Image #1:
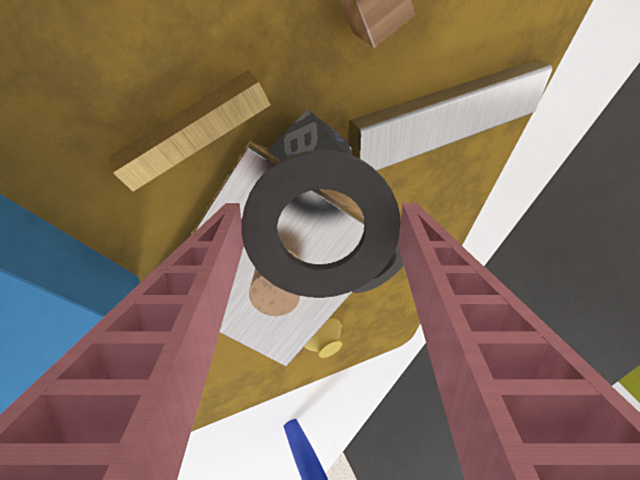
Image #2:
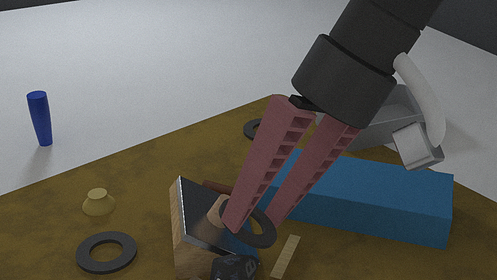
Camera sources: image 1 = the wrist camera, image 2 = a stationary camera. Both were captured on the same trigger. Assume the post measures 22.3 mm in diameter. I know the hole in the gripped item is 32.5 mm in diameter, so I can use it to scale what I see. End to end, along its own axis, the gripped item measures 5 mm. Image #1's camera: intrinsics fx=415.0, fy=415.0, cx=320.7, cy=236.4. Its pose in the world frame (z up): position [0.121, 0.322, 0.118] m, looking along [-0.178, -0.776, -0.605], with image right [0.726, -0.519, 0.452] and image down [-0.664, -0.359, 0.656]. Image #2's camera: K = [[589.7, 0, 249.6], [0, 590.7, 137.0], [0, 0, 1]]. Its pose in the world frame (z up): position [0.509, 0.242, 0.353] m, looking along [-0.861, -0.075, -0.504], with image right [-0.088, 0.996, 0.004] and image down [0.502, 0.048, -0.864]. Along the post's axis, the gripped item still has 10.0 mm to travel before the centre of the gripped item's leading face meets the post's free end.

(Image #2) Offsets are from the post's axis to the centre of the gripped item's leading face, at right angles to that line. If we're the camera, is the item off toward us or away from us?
toward us
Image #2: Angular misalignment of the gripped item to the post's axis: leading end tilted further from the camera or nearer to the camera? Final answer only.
further
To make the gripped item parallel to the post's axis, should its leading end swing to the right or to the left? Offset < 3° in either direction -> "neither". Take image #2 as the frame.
neither
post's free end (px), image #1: (274, 295)
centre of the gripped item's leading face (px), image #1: (321, 226)
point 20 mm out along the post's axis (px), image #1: (269, 324)
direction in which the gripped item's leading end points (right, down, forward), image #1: [-0.06, -0.44, 0.90]
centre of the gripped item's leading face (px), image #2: (246, 224)
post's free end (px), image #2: (229, 202)
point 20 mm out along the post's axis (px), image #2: (240, 186)
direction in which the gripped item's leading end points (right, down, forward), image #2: [-0.52, 0.76, 0.39]
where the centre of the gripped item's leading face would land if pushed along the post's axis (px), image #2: (240, 232)
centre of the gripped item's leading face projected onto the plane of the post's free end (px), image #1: (320, 215)
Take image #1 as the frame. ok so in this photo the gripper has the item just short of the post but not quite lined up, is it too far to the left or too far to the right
too far to the right
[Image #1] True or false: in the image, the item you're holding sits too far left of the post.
False
